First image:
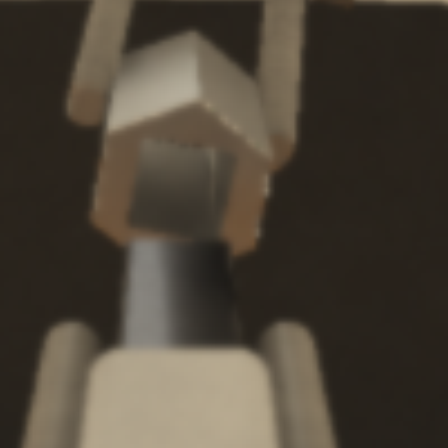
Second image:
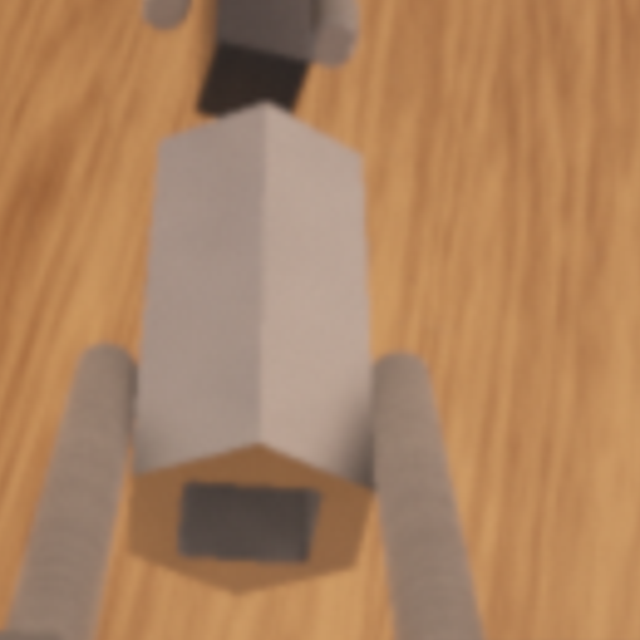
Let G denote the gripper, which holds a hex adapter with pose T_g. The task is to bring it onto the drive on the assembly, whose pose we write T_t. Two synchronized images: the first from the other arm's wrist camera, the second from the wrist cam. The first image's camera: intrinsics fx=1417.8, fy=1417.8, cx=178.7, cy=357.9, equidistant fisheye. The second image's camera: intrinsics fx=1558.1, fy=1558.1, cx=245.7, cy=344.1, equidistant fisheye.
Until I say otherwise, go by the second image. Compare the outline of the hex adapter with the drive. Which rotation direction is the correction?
Clockwise

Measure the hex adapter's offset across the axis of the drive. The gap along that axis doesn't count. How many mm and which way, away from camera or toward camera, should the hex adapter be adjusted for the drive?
4.5 mm away from the camera.

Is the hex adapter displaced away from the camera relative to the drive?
No
